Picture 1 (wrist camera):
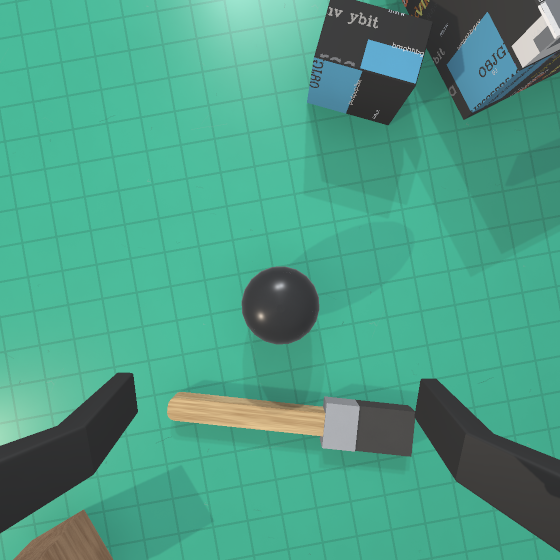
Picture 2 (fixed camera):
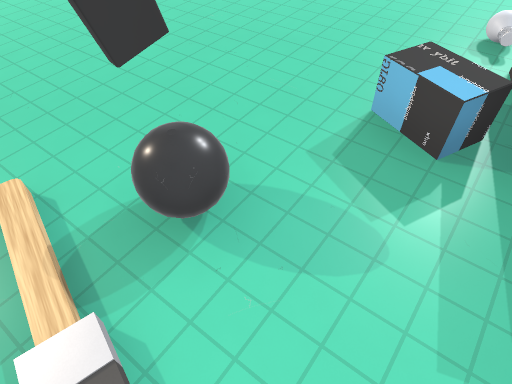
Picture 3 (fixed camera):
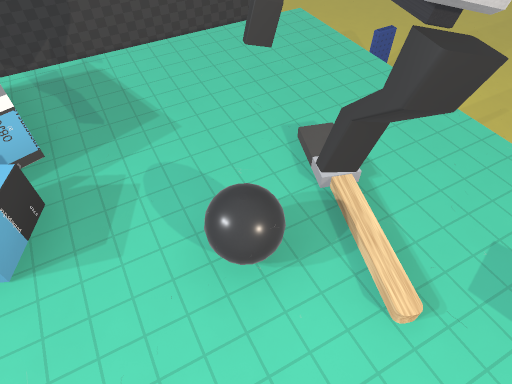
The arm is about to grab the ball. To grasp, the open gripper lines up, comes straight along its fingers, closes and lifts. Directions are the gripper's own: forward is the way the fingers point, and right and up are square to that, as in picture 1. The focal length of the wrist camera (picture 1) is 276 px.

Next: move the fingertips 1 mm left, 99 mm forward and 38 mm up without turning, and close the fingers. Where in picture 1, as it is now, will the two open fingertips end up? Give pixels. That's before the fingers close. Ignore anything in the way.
(201, 251) and (354, 254)

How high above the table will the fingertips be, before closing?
43 mm

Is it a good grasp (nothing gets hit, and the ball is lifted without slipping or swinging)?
No.

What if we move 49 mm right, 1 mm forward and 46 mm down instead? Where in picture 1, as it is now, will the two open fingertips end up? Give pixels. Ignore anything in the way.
(268, 491) and (519, 495)

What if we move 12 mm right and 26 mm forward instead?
(190, 357) and (415, 361)

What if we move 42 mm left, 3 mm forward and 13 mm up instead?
(20, 354) and (304, 359)

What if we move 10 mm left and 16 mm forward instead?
(132, 368) and (376, 373)

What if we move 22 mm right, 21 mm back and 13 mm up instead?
(173, 401) and (536, 408)

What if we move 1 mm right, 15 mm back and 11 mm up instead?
(110, 392) and (448, 398)

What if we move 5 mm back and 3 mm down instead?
(129, 410) and (422, 416)
